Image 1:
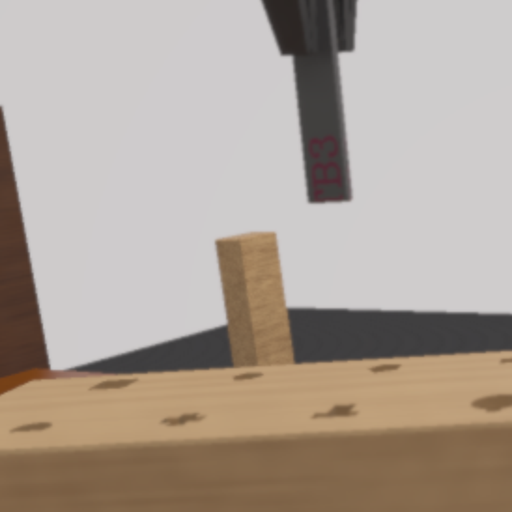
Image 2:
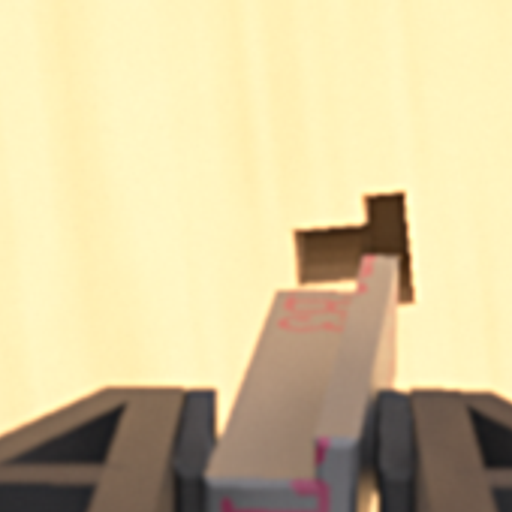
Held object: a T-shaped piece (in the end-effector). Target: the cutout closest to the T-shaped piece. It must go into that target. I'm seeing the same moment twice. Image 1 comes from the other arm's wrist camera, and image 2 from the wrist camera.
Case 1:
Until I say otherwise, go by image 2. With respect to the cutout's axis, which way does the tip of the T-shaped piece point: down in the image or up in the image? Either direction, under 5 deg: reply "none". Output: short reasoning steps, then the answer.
Tip at [337, 314]
30 mm back along its center line: [301, 439]
If it were straight, that would be at [326, 444]
The difference has a component of 4.0 px up in the image
At about 18.26 px/mm, that's 4.0 / 18.26 = 0.2 mm
Its tail end leans asin(0.2 / 30) = 0° that way
=> none
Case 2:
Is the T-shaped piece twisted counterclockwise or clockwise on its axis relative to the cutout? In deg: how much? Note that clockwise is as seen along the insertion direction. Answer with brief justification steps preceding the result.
Across its tip, its midline runs from [276, 312] to [397, 315]
Matched to the cutout, that would run from [276, 318] to [397, 309]
So it's rolled about 6° clockwise
=> clockwise, 6 deg
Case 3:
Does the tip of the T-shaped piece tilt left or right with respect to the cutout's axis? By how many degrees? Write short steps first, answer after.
Tip at [337, 314]
30 mm back along its center line: [301, 439]
If it were straight, that would be at [326, 444]
The difference has a component of 25.7 px left
At about 18.76 px/mm, that's 25.7 / 18.76 = 1.4 mm
Its tail end leans asin(1.4 / 30) = 3° that way, so its tip points right
=> right, 3 deg
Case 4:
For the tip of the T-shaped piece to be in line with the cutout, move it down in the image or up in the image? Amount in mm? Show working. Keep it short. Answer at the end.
Tip at [337, 314], cutout at [353, 253]
Gap along the axis ≈ 38.9 mm
Pushed straight in, it lands at [346, 193]
Its miss has a component of 59.7 px up in the image
Scale that way ≈ 13.16 px/mm
Offset = 59.7 / 13.16 = 4.5 mm
=> down, 4.5 mm
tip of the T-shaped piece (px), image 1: [336, 201]
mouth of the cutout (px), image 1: [339, 410]
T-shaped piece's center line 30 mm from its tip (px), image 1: [318, 30]
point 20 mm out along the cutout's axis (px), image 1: [325, 306]
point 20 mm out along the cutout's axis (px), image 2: [349, 315]
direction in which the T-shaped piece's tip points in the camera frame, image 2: [0.07, -0.12, 0.99]
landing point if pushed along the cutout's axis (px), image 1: [362, 409]
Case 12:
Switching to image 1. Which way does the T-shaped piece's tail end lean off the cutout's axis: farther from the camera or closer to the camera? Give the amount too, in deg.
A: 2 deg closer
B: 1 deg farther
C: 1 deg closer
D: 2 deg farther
D
